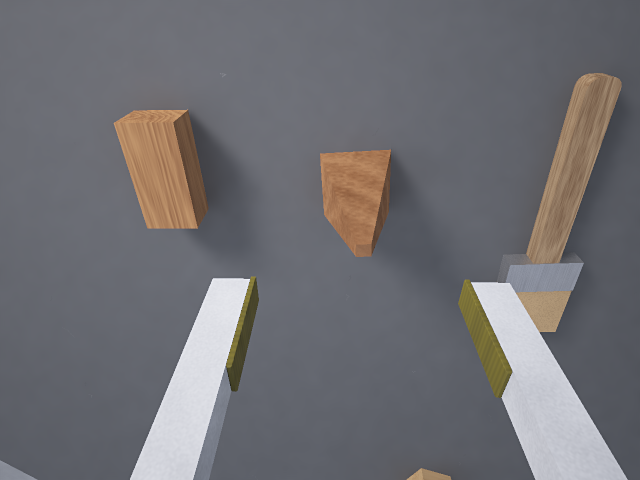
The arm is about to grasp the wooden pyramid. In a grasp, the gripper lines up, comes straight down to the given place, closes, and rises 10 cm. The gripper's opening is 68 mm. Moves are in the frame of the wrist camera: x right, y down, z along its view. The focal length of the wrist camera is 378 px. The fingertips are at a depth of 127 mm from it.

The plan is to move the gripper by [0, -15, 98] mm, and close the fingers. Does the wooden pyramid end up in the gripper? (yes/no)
no

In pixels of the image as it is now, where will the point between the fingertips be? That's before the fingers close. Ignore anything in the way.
[341, 242]

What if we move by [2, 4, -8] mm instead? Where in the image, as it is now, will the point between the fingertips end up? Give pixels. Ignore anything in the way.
[368, 306]

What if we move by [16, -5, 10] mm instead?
[401, 271]
